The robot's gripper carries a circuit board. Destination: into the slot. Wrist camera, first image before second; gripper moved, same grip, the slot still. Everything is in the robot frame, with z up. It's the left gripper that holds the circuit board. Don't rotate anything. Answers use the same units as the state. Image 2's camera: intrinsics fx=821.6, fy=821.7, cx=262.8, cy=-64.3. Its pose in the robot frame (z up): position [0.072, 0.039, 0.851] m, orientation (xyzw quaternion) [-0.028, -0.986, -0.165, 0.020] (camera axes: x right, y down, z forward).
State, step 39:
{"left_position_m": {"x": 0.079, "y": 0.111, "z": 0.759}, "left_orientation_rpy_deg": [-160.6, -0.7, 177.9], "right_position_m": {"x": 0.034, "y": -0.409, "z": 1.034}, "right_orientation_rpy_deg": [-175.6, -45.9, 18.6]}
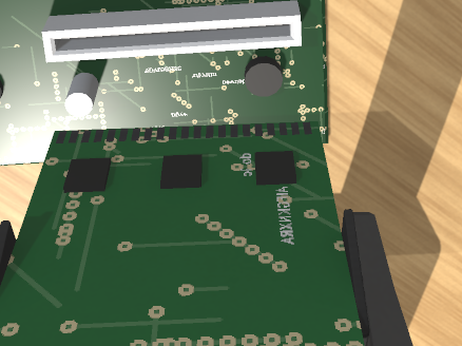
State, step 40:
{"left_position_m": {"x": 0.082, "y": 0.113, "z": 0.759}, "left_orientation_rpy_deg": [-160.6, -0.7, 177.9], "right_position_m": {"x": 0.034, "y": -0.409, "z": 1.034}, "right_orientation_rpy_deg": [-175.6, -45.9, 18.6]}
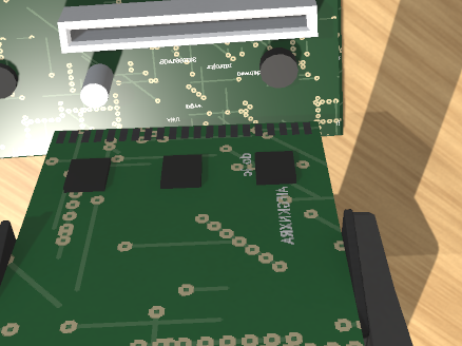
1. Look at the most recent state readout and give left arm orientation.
[-160.6, -0.7, 177.9]
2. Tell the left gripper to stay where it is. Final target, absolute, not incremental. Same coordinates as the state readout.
{"x": 0.082, "y": 0.113, "z": 0.759}
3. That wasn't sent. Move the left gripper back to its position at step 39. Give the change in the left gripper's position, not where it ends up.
{"x": -0.003, "y": -0.002, "z": 0.000}
